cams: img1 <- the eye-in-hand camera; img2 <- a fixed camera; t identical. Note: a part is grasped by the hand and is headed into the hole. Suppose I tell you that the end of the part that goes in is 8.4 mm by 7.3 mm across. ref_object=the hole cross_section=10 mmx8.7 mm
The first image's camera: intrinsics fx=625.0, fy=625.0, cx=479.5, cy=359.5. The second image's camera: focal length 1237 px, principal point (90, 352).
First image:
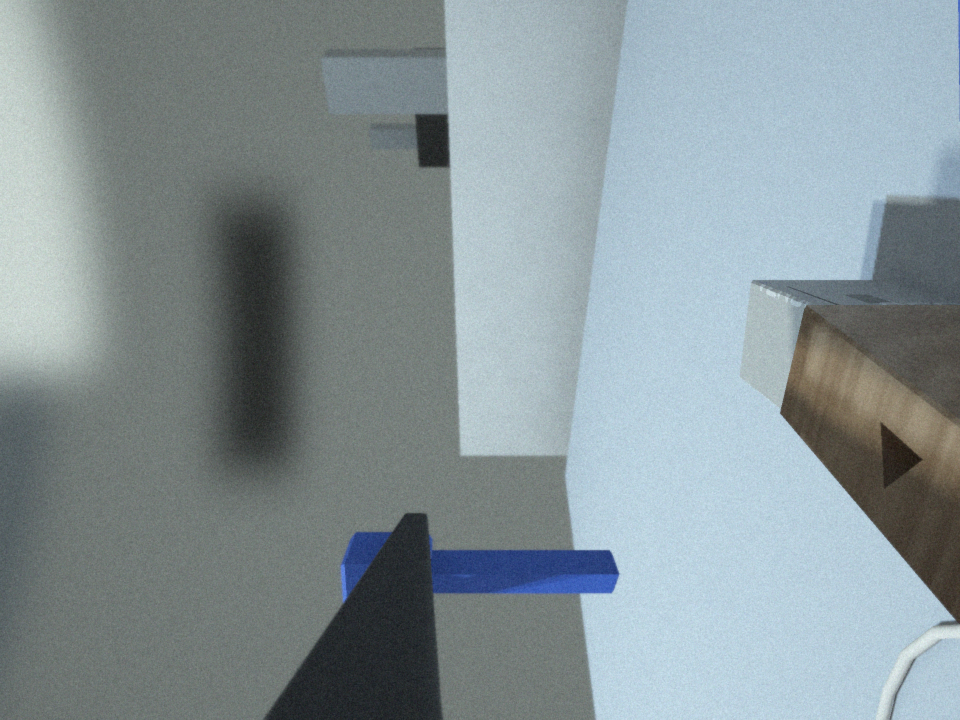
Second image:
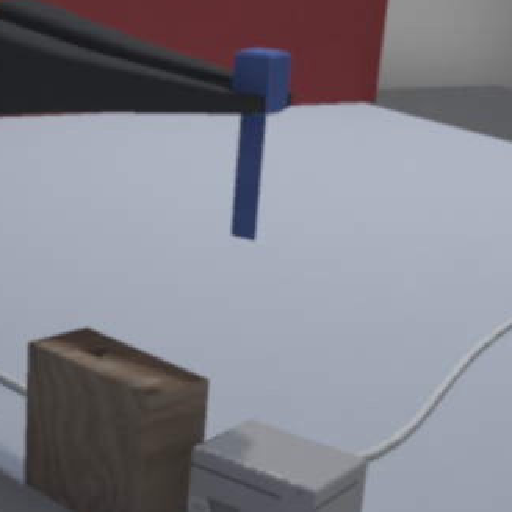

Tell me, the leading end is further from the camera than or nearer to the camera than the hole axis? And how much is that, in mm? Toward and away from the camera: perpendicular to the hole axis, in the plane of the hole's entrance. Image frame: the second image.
16 mm further
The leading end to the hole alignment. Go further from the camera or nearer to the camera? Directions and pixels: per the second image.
Nearer
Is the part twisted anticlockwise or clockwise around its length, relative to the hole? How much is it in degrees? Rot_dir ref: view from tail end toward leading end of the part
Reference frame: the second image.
9.9° anticlockwise
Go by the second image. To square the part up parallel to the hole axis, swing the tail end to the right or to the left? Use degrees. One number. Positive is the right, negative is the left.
0.3
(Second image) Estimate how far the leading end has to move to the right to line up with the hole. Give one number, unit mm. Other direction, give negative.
-41
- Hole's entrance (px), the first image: (894, 456)
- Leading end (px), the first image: (615, 572)
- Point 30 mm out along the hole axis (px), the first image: (687, 456)
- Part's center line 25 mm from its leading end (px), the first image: (490, 572)
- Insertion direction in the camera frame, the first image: [1.00, 0.00, -0.01]
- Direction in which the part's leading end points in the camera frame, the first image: [1.00, 0.00, 0.00]
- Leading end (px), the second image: (247, 237)
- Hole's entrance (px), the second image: (96, 352)
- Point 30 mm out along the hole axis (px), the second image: (101, 253)
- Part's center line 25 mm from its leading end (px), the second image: (254, 152)
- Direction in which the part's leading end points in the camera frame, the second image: [-0.04, 0.94, 0.35]
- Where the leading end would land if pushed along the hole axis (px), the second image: (237, 343)
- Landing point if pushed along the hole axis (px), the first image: (782, 572)
